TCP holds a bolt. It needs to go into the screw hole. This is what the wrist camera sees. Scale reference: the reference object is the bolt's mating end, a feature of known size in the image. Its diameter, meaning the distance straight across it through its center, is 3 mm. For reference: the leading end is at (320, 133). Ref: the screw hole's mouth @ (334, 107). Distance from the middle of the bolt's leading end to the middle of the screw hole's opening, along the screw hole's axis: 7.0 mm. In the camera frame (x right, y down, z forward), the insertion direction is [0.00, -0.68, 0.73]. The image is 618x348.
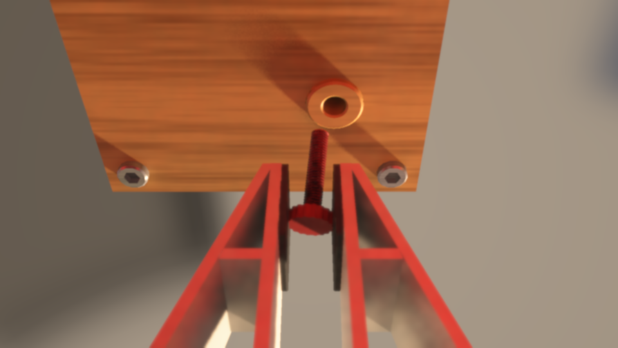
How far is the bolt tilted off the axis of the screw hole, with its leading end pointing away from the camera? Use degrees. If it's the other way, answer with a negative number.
-18
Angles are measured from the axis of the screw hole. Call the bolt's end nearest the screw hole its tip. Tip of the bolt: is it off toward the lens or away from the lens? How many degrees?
Toward the lens, 18°
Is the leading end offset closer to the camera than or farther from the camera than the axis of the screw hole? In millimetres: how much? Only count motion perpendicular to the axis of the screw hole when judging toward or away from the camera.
0.2 mm farther
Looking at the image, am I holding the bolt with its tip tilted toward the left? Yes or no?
No
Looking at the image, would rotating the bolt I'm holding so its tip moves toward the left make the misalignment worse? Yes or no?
No
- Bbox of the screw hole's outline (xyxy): [322, 97, 346, 116]
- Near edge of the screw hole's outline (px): (334, 97)
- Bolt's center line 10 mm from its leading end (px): (314, 186)
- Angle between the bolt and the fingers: 20°
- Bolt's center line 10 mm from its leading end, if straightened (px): (320, 174)
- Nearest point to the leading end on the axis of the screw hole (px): (335, 132)
